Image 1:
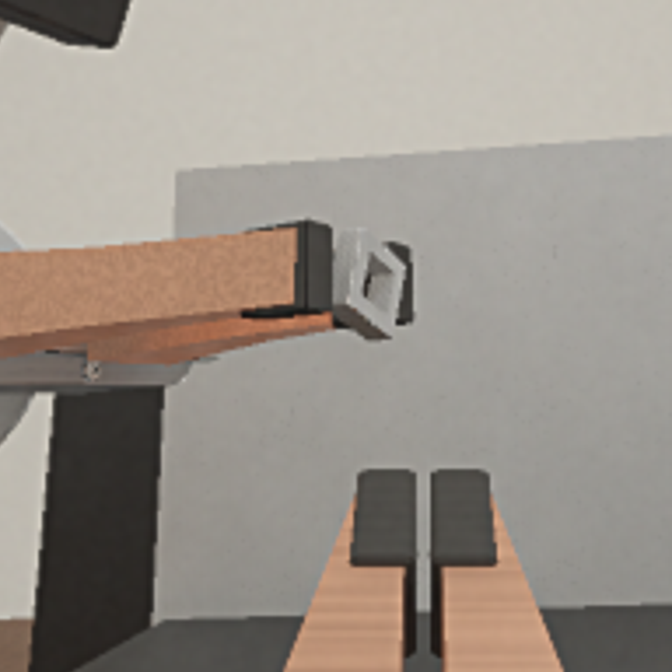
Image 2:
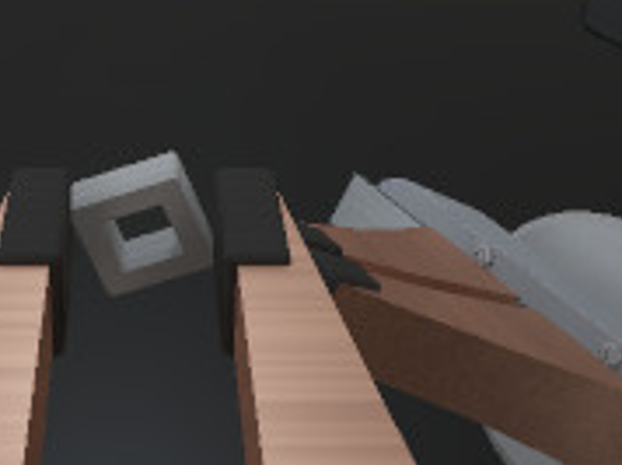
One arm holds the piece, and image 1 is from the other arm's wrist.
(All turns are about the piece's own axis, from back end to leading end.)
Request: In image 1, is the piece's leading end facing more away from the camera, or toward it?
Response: toward
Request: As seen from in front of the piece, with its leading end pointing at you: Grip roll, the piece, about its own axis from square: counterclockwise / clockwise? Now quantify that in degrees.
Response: clockwise, 21.1°
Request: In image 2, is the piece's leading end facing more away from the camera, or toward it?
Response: away
